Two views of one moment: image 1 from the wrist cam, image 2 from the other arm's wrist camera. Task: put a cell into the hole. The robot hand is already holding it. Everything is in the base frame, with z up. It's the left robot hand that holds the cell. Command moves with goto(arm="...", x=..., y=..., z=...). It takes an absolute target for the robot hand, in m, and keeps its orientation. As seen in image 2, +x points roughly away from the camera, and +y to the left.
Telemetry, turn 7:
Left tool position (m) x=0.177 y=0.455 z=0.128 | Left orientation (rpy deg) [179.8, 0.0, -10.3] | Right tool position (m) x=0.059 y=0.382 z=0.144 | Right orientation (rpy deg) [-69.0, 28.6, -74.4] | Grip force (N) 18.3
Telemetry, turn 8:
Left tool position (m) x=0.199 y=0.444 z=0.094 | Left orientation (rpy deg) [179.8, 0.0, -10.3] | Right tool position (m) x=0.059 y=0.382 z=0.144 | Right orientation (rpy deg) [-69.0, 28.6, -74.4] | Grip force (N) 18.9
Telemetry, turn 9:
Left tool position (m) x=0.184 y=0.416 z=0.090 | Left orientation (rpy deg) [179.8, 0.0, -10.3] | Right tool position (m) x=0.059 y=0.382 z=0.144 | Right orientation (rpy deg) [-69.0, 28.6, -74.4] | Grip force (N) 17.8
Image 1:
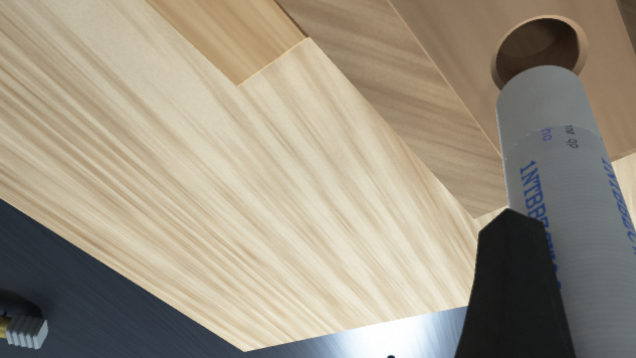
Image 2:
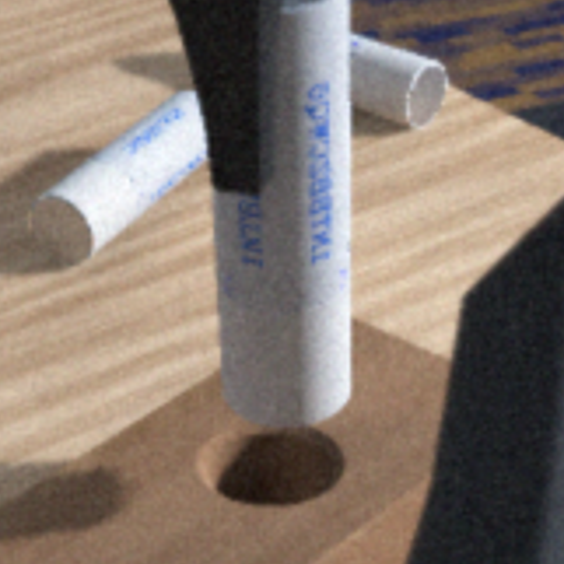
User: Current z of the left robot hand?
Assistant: 0.090 m
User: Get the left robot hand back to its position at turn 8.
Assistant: goto(arm="left", x=0.199, y=0.444, z=0.094)
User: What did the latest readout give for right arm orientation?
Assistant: [-69.0, 28.6, -74.4]
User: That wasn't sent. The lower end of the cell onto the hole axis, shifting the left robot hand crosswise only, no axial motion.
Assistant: goto(arm="left", x=0.185, y=0.418, z=0.090)
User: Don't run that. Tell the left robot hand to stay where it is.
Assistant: goto(arm="left", x=0.184, y=0.416, z=0.090)
